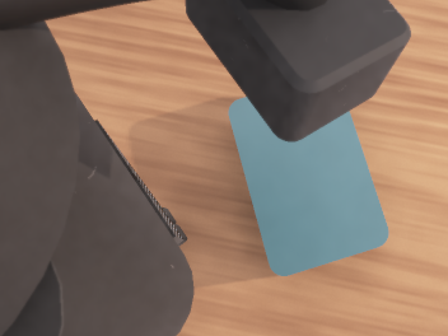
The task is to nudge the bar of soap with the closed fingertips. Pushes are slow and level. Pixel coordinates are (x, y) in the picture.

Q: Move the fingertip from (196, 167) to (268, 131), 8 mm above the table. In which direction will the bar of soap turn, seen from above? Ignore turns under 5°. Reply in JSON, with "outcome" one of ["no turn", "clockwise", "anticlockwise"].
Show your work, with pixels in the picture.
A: In the picture, it goes mostly right.
The center of mass is at (307, 175).
The push's line passes above the center of mass.
Pushing right, above the center of mass, turns it clockwise.
Answer: {"outcome": "clockwise"}
